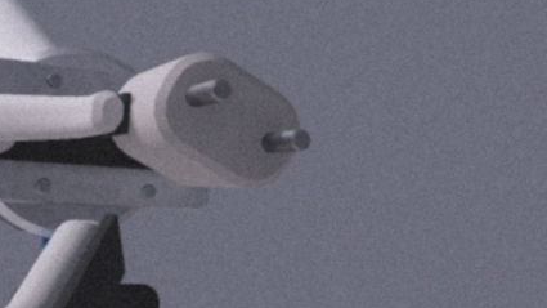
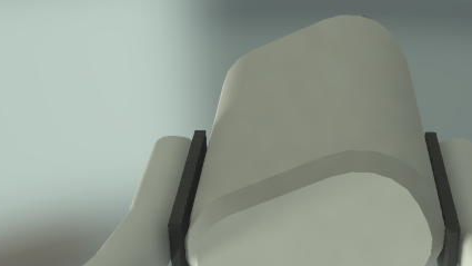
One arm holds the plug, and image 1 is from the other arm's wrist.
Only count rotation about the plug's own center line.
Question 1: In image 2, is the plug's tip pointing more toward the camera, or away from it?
away
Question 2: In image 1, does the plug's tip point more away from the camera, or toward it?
toward
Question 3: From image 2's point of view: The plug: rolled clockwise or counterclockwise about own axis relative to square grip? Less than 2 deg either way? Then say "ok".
counterclockwise
